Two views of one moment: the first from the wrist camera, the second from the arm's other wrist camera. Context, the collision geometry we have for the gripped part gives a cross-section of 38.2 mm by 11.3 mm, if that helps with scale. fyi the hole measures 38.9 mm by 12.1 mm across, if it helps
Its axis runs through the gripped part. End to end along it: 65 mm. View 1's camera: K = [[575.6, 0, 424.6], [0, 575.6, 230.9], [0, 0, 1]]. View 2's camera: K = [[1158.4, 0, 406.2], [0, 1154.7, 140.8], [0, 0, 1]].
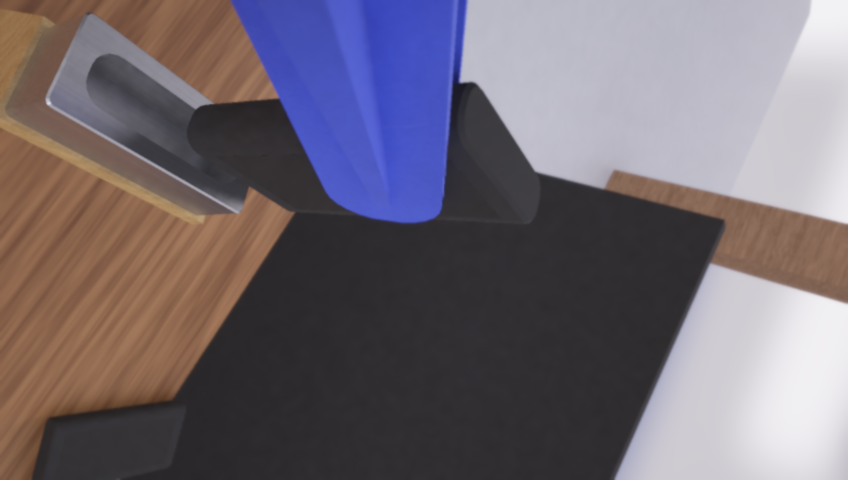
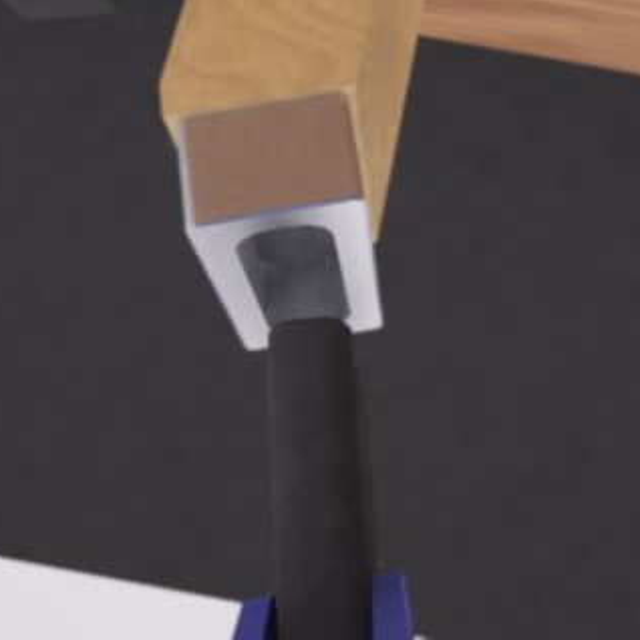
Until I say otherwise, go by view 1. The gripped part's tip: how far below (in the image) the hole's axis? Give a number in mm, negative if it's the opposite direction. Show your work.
Tip at (251, 162), hole at (174, 124)
Gap along the axis ≈ 4.4 mm
Pushed straight in, it lands at (238, 164)
Its miss has a component of 48.8 px down in the image
Scale that way ≈ 4.51 px/mm
Offset = 48.8 / 4.51 = 10.8 mm
Final answer: +10.8
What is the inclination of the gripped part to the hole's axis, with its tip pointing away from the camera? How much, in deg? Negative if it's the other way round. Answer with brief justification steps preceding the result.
If it were straight, the gripped part would be seen about 44° from end-on
It's seen about 42° from end-on
Its back end leans 44 - 42 = 2° towards the camera, so its tip points away from the camera
Final answer: +2
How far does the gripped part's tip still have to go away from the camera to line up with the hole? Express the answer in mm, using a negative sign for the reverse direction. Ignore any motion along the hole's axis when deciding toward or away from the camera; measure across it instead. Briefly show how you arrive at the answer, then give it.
View 1: tip at (251, 162), hole at (174, 124)
View 2: tip at (319, 356), hole at (298, 284)
Let g be the gap along the axis, d the offset away from view 1's camera, and s the offset downward in view 1
s ≈ 10.8 mm
In view 1 it looks 14.0 mm out along the axis: 0.62 g + 0.78 d - 0.05 s = 14.0
In view 2 it looks 10.7 mm out along the axis: 0.93 g + 0.27 d + 0.23 s = 10.7
Solving: g = 4.4 mm, d = 15.1 mm
Final answer: -15.1
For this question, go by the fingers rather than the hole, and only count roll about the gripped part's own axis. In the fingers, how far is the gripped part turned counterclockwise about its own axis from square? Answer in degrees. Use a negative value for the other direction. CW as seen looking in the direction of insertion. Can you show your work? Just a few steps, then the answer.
Across its tip, its midline runs from (244, 181) to (258, 144)
Square in the fingers, that would run from (244, 181) to (258, 144)
So it's rolled about 0°
Final answer: 0
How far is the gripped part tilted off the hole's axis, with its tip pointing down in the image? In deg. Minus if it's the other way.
-4
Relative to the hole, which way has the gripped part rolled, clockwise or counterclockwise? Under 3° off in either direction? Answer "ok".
ok
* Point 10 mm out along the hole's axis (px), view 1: (206, 118)
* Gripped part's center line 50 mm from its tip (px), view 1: (435, 161)
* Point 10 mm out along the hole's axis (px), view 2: (308, 356)
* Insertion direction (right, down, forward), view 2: [-0.17, -0.87, 0.45]
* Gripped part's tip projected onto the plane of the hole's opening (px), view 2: (315, 327)
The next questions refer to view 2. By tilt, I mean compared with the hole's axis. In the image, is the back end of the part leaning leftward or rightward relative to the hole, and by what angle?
Leftward, 5°
